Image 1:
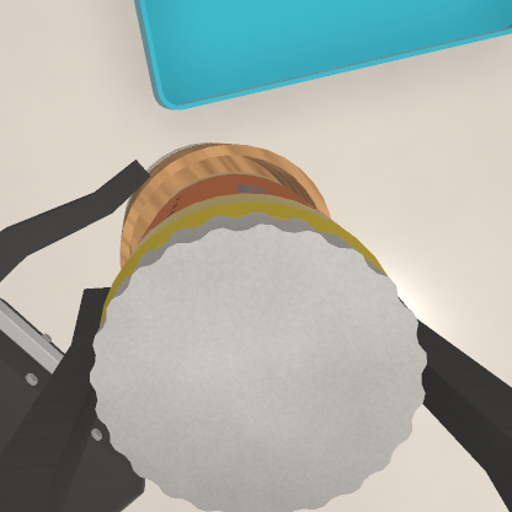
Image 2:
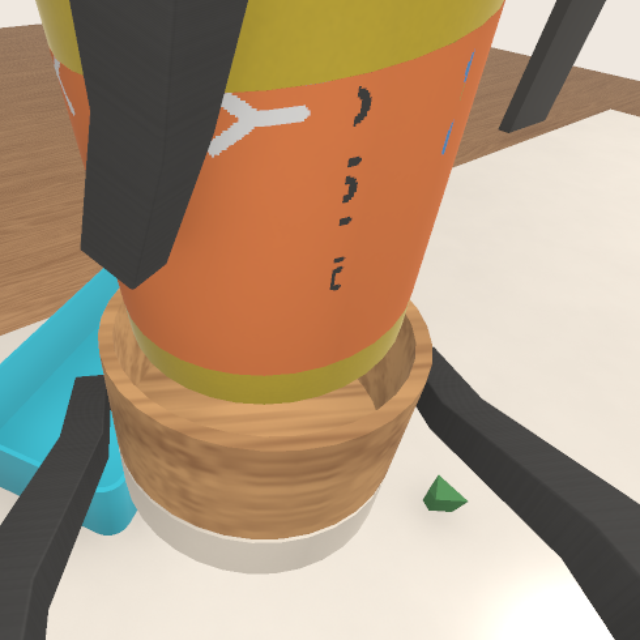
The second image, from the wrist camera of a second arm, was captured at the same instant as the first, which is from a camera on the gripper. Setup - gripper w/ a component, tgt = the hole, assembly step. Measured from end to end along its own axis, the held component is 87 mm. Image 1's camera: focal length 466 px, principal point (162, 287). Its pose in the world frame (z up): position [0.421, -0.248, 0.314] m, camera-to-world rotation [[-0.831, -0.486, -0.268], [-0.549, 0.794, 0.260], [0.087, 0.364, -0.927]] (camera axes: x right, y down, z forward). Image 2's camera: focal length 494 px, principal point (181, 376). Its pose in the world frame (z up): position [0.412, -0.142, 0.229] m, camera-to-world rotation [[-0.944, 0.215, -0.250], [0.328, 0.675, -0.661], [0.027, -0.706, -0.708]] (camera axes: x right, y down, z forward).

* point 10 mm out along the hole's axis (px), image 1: (233, 263)
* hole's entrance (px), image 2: (259, 321)
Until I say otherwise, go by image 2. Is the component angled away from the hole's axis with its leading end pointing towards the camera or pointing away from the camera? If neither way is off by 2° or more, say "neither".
away
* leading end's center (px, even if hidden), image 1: (231, 261)
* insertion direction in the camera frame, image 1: [-0.06, -0.31, 0.95]
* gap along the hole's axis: 6.1 mm
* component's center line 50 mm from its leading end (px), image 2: (261, 69)
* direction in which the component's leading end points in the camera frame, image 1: [0.10, -0.32, 0.94]
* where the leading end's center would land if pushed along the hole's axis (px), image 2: (259, 321)
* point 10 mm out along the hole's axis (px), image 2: (262, 287)
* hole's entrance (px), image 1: (228, 256)
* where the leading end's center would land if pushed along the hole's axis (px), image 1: (228, 256)
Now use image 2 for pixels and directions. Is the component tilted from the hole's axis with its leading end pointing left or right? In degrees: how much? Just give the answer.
right, 4°
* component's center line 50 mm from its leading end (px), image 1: (239, 312)
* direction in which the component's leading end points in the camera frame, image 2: [0.12, 0.62, 0.78]
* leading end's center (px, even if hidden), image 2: (261, 301)
